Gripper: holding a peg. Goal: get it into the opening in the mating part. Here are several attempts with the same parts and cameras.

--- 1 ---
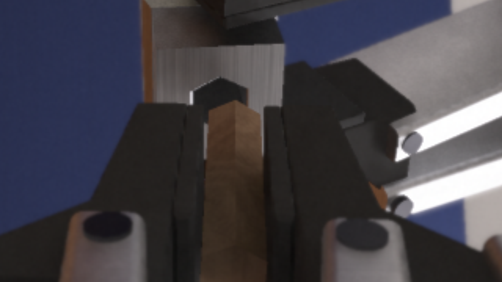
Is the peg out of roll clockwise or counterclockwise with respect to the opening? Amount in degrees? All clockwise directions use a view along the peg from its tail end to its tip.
2.5° clockwise
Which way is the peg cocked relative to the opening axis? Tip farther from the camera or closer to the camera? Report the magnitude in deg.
3.0° farther
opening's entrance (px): (219, 104)

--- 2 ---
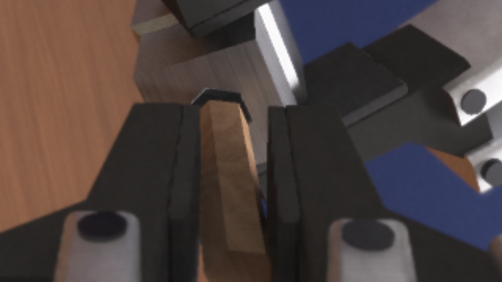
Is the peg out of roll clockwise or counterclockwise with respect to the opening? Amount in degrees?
1.3° clockwise
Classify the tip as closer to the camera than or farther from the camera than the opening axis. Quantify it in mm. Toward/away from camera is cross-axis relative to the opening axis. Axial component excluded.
0.1 mm farther
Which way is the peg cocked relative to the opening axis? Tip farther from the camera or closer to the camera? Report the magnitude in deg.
1.4° closer
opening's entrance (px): (218, 115)

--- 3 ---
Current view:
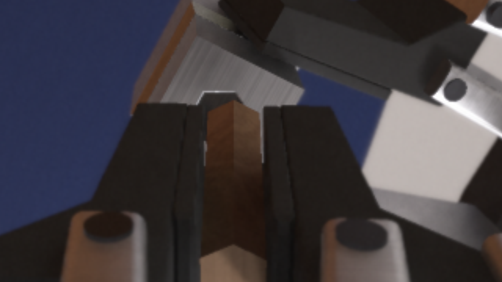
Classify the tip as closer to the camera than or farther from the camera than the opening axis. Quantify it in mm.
2.6 mm closer
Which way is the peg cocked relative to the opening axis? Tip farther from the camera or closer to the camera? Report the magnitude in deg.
11.5° closer
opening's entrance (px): (220, 117)

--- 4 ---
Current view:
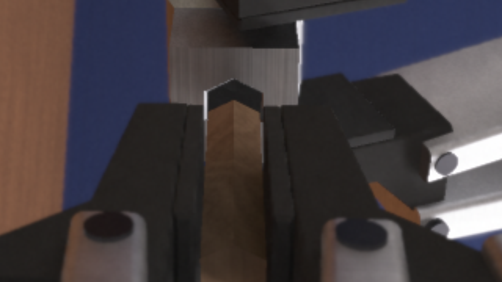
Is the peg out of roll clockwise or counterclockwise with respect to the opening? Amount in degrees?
0.0°
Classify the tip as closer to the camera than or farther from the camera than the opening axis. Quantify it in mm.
0.0 mm
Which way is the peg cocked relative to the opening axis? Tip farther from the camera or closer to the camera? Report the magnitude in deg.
0.0°
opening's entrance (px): (233, 106)

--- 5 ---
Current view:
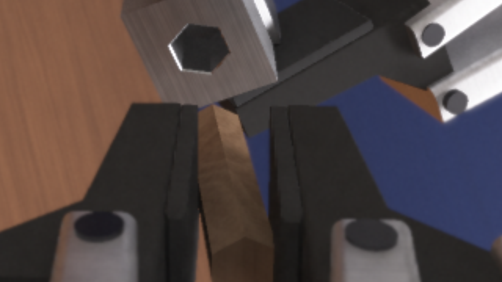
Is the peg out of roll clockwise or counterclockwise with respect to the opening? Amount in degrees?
21.9° clockwise
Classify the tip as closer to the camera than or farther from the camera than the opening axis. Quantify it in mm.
4.9 mm farther
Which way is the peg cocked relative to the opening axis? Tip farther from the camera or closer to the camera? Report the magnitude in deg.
2.6° farther
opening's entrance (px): (199, 49)

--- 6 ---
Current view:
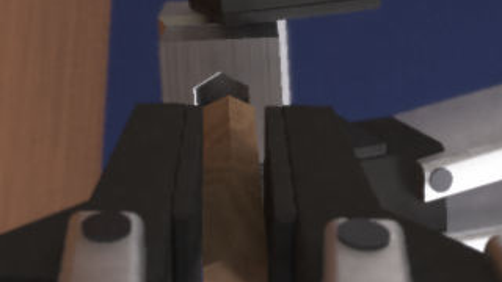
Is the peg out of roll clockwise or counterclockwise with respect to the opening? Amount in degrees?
2.8° clockwise
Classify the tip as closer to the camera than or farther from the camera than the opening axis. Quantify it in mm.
1.2 mm closer
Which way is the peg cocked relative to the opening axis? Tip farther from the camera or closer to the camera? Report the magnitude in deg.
20.5° closer
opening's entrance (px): (222, 102)

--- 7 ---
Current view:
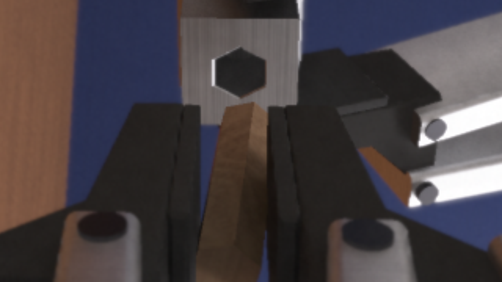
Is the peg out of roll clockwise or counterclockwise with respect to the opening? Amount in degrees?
12.9° clockwise
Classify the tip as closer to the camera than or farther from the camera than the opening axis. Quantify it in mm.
1.5 mm closer
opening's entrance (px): (239, 73)

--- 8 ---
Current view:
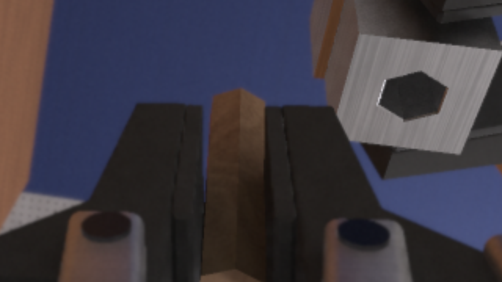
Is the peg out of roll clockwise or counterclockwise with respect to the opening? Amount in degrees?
0.7° counterclockwise
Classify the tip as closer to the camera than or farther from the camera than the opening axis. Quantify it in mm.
0.6 mm farther
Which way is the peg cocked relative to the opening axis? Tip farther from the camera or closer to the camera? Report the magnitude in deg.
0.0°
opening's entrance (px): (412, 97)
